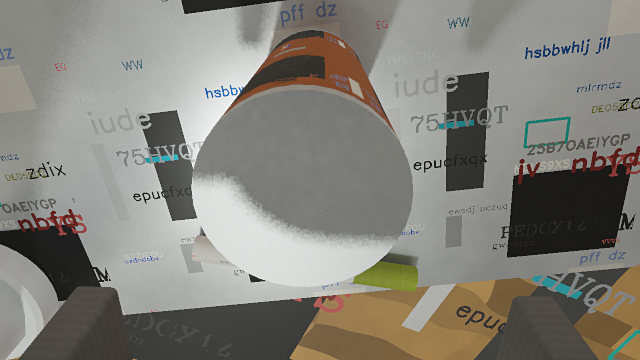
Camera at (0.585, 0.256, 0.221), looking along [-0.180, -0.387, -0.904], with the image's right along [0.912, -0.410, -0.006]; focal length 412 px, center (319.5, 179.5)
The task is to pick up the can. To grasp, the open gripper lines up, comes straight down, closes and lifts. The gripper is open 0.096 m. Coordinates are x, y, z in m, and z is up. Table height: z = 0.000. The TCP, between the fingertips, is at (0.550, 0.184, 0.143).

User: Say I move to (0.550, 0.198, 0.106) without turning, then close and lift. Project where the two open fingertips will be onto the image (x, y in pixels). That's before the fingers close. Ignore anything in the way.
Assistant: (147, 211) and (445, 218)

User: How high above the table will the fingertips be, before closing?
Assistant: 0.106 m

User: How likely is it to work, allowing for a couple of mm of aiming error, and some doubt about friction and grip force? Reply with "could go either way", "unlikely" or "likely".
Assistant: could go either way

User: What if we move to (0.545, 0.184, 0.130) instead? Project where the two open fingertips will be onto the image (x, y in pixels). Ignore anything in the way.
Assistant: (130, 297) and (466, 304)
